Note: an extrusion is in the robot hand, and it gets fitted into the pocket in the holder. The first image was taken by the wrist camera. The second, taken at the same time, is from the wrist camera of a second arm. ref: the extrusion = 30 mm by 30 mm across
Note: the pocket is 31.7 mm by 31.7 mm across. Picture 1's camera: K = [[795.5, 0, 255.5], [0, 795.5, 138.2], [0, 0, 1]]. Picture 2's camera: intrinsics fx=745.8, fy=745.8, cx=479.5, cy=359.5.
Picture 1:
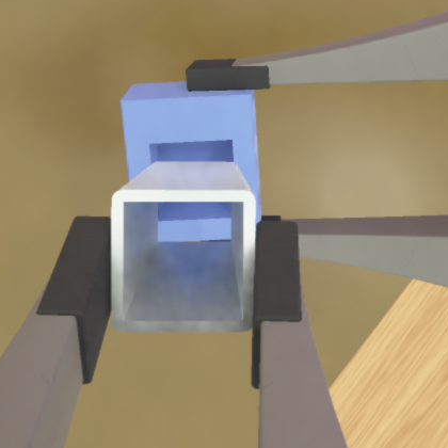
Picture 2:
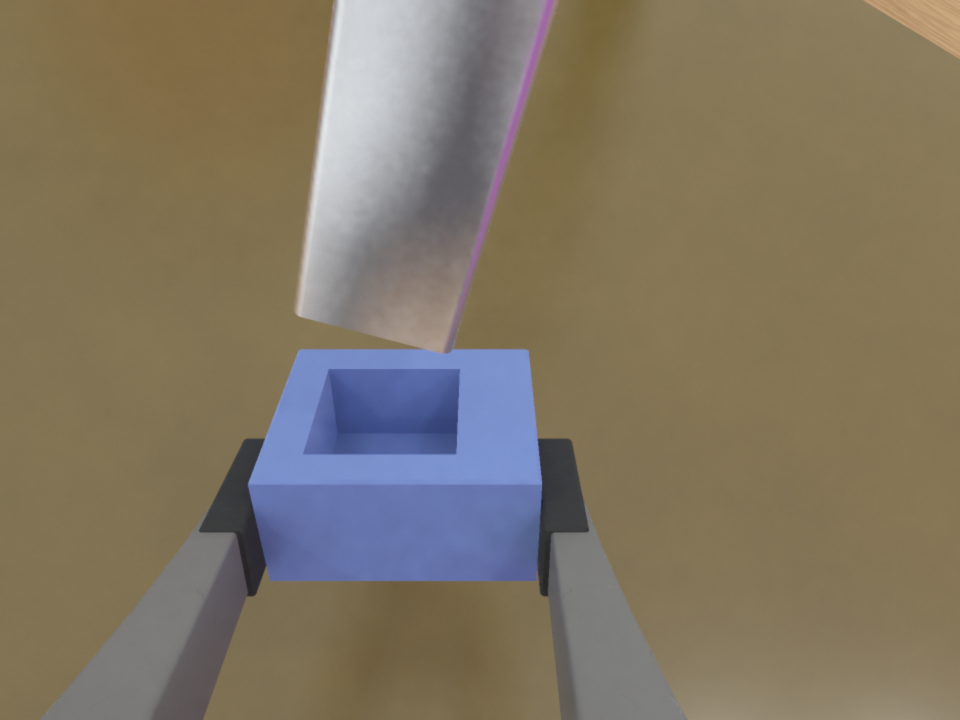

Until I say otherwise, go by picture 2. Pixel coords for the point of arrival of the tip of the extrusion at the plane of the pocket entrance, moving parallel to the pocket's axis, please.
[396, 417]
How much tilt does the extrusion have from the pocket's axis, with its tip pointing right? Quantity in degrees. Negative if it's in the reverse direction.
-14
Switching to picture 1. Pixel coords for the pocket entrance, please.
[193, 181]
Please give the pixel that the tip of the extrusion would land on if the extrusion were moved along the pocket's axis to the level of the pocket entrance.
[202, 175]
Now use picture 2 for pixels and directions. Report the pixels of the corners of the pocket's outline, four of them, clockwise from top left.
[328, 368], [459, 368], [456, 454], [302, 454]
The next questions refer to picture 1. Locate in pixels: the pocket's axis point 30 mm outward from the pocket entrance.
[185, 210]
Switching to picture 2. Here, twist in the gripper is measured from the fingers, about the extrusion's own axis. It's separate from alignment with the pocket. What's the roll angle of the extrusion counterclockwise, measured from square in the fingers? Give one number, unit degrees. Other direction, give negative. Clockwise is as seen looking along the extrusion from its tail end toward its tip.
+1
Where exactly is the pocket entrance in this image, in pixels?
[387, 408]
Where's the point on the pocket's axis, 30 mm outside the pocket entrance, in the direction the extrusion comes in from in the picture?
[377, 289]
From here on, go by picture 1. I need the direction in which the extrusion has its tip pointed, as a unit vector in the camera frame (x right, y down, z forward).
[-0.06, -0.03, 1.00]
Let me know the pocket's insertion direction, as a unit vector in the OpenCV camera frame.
[0.02, -0.29, 0.96]
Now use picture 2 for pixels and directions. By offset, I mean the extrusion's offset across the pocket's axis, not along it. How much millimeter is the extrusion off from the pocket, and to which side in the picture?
1.8 mm to the right
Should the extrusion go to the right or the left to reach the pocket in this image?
The left
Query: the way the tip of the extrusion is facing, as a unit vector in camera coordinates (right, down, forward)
[-0.26, 0.76, 0.60]
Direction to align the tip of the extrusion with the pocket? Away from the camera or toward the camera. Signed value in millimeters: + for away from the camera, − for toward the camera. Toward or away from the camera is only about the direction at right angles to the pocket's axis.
+3.7
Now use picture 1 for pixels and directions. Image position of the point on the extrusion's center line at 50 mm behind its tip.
[190, 224]
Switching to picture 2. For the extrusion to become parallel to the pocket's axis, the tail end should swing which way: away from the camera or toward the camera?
away
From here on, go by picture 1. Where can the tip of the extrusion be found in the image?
[194, 205]
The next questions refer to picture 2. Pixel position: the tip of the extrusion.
[386, 291]
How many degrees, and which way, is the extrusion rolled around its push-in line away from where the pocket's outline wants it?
4° clockwise.
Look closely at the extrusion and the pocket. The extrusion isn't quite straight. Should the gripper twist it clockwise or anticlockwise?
anticlockwise
